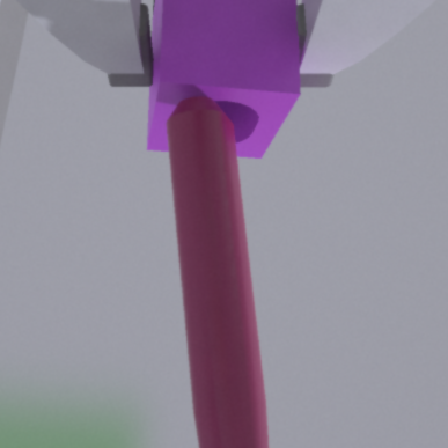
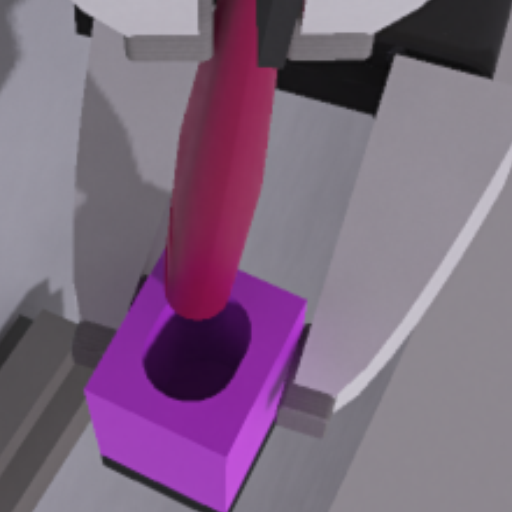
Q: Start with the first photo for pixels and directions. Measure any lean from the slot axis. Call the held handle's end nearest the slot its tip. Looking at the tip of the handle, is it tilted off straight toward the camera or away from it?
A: Toward
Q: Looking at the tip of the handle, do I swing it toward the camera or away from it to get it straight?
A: Away
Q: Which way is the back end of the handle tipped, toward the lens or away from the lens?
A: Away from the lens
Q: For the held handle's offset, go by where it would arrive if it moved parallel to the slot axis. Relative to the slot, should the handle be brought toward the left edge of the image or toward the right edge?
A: It should be brought toward the right edge.
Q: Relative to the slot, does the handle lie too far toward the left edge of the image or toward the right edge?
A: It lies too far toward the left edge.
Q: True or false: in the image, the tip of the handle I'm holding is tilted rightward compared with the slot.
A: False
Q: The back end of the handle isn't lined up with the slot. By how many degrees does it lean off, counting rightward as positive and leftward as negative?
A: +7°
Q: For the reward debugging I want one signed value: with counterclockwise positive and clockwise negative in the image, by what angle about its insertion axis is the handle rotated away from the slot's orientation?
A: 27°
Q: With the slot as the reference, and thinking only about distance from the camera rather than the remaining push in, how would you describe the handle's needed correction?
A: Further from the camera
